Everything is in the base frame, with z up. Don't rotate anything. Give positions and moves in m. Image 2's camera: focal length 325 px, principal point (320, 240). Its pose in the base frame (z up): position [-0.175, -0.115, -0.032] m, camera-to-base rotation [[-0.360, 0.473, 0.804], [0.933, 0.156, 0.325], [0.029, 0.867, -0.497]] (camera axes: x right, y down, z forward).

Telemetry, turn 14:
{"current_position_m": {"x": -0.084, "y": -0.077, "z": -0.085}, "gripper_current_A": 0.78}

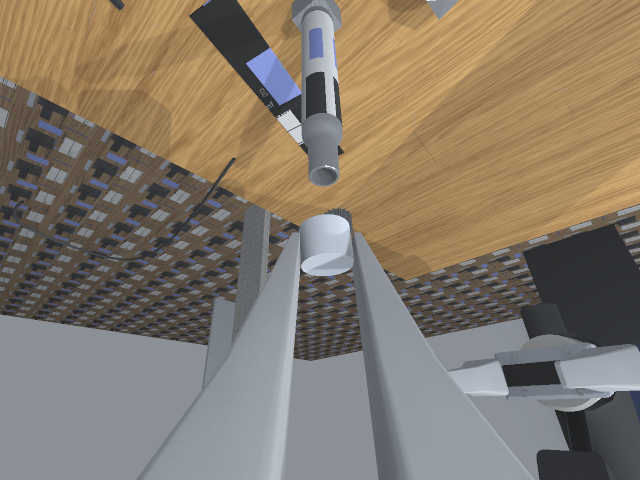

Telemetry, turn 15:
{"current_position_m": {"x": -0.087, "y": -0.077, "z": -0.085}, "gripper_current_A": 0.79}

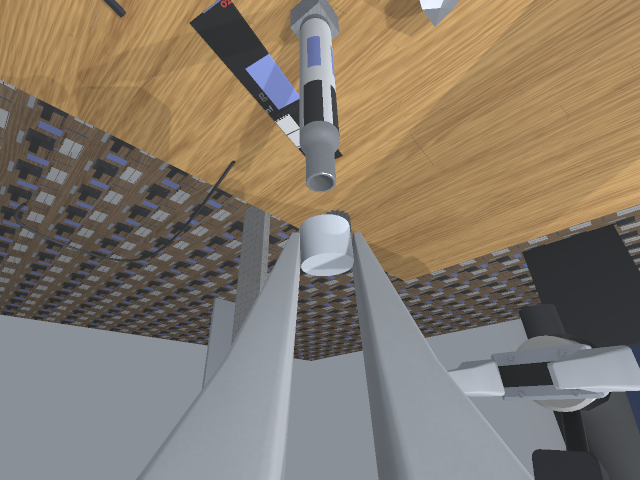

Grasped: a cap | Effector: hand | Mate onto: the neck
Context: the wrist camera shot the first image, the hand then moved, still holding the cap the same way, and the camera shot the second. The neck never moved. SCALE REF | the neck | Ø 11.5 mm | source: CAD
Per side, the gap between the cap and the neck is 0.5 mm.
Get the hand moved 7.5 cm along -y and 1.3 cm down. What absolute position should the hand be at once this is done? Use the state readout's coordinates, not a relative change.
{"x": -0.087, "y": -0.152, "z": -0.098}
